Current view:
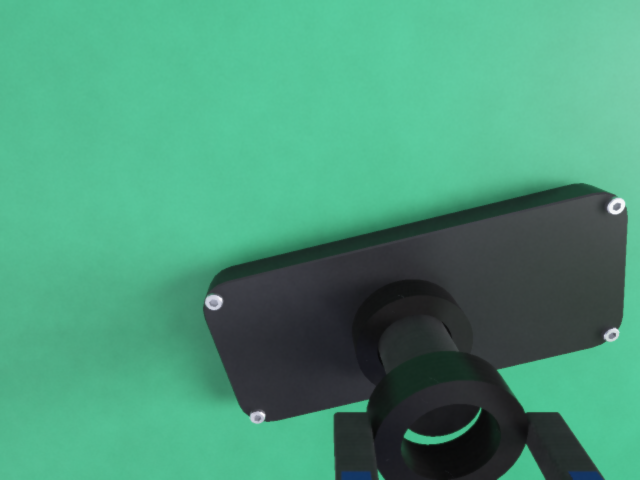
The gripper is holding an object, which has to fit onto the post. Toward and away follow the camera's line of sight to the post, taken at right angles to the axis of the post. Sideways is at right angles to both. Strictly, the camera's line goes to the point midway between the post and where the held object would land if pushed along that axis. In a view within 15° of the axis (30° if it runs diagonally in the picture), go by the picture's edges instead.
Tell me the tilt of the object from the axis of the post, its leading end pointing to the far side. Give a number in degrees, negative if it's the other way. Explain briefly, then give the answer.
If it were straight, the object would be seen about 47° from end-on
It's seen about 47° from end-on
Its back end leans 47 - 47 = 0°
Final answer: 0
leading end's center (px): (436, 409)
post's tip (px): (440, 404)
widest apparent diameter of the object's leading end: 144 px
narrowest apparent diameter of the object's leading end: 108 px
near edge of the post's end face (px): (427, 373)
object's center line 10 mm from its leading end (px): (449, 439)
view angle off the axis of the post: 46°
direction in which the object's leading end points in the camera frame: [-0.07, -0.38, 0.92]
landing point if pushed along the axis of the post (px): (435, 406)
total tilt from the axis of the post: 0°
